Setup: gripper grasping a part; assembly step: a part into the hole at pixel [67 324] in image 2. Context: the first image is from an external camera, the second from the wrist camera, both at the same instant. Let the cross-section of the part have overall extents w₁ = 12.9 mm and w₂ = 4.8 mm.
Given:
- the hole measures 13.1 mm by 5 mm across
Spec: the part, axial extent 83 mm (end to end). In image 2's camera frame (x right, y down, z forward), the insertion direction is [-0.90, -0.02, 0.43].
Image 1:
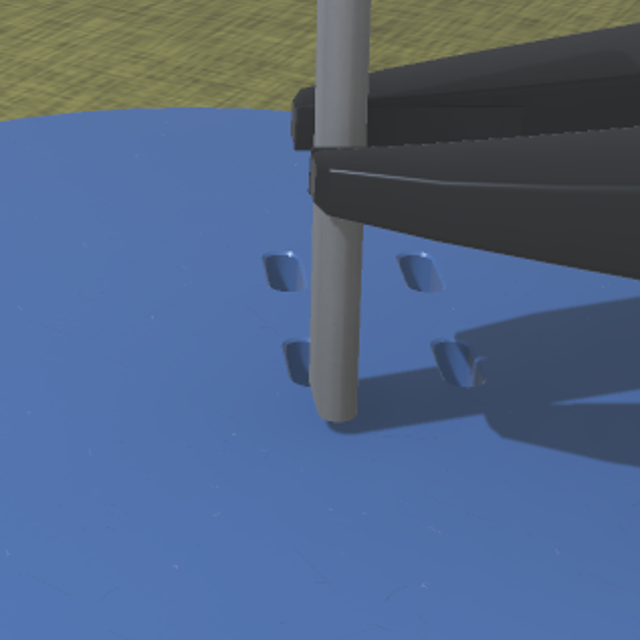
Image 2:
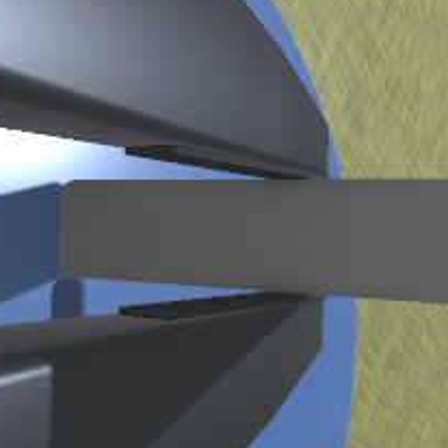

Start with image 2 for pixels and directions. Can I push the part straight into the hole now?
Not yet. Tilt the part's rear end 2° closer to the camera, pivoting on its tip. Move the part 13 mm down in the image and 3 mm farther from the camera. Then push it straight in.
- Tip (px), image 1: (332, 396)
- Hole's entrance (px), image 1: (307, 361)
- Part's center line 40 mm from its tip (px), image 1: (341, 87)
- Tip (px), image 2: (73, 228)
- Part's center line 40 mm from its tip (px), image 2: (351, 238)
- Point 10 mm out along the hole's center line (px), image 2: (123, 330)
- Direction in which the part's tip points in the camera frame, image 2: [-0.92, -0.03, 0.40]
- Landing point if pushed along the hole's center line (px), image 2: (62, 228)
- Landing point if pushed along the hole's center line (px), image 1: (331, 410)
